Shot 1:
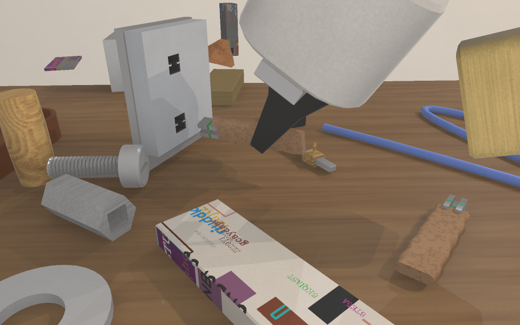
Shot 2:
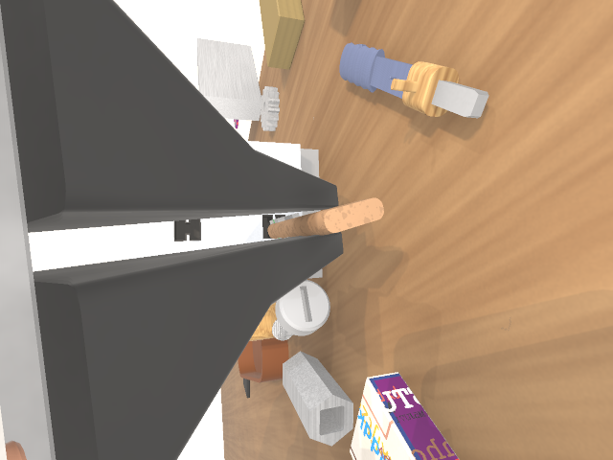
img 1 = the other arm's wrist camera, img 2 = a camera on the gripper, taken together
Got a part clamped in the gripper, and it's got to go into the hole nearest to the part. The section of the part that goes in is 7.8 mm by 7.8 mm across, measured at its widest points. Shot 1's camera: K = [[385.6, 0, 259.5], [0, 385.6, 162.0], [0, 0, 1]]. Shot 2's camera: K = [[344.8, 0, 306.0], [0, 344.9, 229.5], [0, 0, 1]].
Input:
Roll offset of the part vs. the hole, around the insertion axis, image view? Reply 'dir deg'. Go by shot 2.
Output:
ccw 14.3
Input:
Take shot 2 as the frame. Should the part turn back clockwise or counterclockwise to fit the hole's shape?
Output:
clockwise
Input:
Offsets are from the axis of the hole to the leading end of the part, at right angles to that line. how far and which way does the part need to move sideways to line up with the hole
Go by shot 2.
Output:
0.7 mm right
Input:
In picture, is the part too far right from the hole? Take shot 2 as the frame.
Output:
No
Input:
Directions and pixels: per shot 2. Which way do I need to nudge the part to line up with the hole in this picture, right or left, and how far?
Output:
Right, 0.7 mm
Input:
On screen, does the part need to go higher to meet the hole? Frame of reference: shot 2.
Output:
Yes
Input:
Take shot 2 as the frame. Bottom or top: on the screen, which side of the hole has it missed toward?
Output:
bottom
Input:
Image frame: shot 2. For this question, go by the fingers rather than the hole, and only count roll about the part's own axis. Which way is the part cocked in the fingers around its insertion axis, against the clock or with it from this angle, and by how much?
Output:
Against the clock, 9.5°
